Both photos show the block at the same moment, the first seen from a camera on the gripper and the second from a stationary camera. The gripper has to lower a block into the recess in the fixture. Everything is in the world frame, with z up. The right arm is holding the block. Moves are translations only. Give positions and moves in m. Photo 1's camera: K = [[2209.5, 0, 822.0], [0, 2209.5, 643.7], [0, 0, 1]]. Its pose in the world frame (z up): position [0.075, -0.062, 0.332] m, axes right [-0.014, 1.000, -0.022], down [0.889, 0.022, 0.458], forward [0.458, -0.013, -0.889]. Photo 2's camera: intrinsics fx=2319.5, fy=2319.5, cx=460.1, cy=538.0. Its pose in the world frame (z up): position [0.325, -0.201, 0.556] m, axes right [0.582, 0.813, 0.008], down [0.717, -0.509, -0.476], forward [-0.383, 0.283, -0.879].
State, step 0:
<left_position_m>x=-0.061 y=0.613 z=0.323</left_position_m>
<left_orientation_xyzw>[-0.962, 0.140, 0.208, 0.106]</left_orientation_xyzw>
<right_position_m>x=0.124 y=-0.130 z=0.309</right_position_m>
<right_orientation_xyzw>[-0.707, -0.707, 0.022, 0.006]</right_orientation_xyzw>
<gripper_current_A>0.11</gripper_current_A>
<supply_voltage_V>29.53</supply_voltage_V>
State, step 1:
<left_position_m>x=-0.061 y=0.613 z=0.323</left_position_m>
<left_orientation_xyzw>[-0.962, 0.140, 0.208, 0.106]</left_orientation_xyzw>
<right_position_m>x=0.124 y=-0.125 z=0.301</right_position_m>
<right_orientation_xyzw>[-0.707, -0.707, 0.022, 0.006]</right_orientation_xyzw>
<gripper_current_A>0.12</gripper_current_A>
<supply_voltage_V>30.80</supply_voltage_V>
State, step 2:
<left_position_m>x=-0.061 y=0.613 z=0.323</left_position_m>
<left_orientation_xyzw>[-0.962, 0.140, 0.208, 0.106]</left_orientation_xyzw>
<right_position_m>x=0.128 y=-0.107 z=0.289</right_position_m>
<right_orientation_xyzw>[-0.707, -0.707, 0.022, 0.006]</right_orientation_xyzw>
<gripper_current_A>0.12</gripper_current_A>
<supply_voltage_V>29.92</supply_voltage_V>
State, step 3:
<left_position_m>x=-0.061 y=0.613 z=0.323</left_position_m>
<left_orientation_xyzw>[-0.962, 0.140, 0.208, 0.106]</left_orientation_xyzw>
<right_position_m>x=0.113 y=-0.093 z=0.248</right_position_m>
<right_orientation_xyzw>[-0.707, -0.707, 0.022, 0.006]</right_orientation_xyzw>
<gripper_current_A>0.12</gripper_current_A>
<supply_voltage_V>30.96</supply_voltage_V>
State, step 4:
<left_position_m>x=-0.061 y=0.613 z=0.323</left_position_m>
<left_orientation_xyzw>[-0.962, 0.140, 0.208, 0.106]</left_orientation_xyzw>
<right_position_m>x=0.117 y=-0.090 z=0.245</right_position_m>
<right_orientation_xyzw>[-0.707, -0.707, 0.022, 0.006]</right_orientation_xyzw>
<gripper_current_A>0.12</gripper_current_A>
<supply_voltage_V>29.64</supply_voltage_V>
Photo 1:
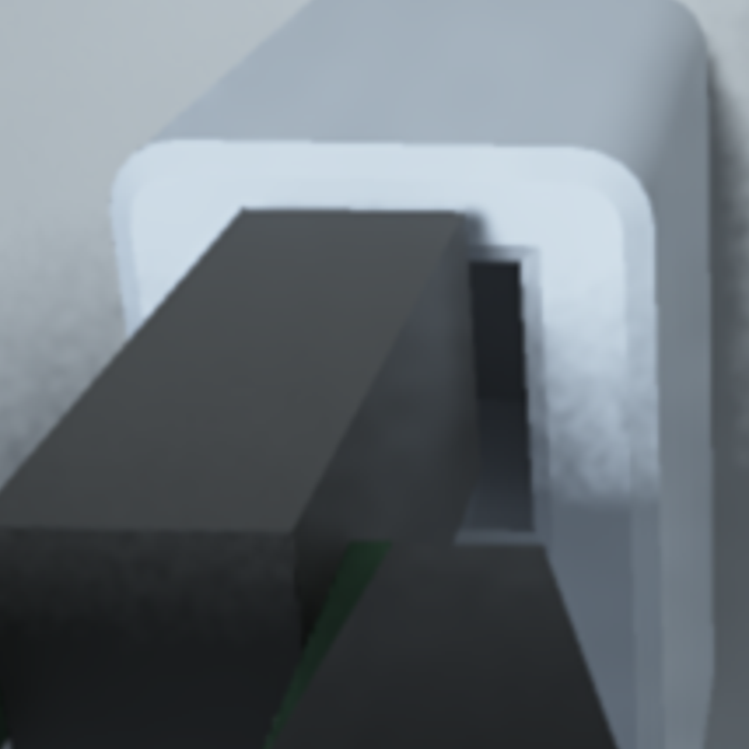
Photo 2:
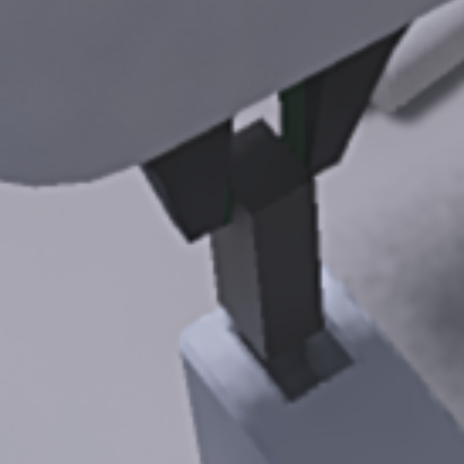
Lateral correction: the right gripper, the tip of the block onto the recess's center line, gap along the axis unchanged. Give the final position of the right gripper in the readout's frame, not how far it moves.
x=0.122 y=-0.089 z=0.245
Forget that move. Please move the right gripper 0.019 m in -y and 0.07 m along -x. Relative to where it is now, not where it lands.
x=-0.070 y=-0.019 z=0.000
